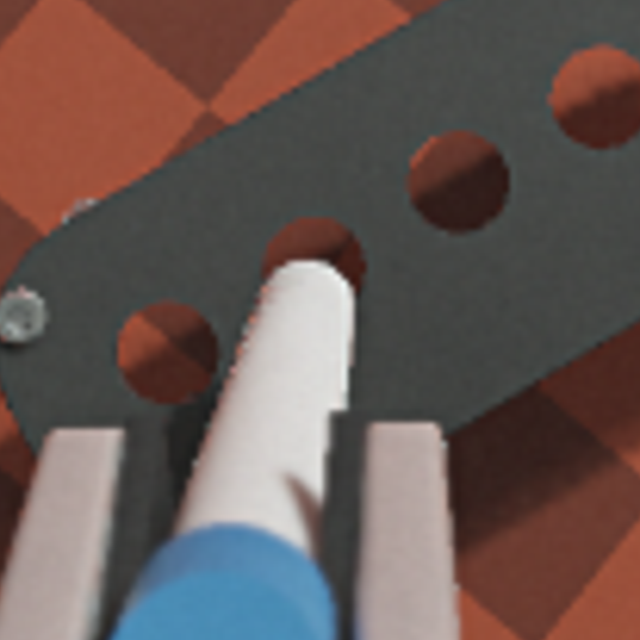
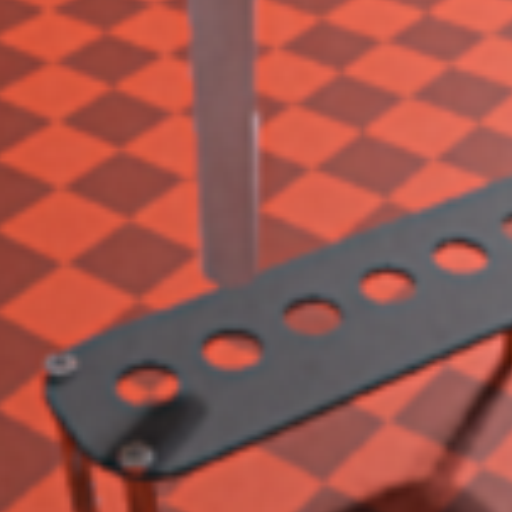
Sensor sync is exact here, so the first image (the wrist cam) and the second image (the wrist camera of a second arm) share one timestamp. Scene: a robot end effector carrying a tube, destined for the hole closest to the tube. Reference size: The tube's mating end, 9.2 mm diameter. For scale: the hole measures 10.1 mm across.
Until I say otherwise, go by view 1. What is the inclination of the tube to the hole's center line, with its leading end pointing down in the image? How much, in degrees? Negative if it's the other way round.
3

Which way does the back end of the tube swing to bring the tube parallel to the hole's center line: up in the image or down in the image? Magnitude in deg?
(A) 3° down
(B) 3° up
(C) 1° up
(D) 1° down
A
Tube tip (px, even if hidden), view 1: (305, 311)
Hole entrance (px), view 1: (313, 268)
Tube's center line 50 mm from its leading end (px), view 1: (273, 442)
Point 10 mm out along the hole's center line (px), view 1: (308, 293)
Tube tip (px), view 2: (229, 273)
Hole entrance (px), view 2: (232, 348)
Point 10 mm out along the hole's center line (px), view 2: (230, 299)
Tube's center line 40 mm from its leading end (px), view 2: (222, 19)
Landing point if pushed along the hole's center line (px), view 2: (233, 349)
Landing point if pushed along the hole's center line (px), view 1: (314, 272)
